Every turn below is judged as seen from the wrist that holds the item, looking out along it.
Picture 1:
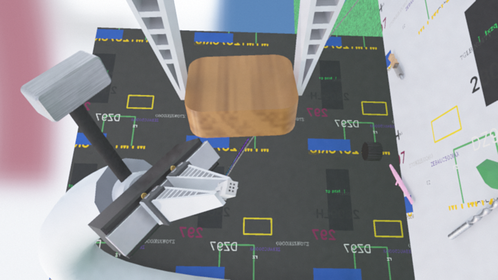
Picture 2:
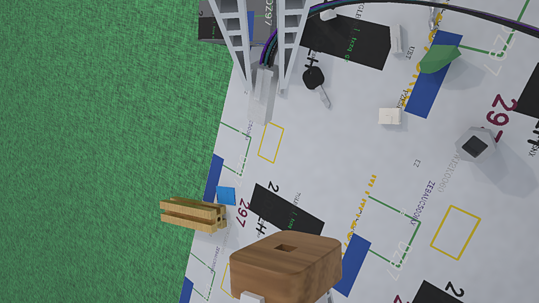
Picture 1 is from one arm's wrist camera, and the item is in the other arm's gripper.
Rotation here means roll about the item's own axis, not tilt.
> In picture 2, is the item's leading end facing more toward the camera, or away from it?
away

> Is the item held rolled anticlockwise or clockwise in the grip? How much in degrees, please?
clockwise, 32 degrees

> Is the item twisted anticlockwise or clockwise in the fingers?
clockwise
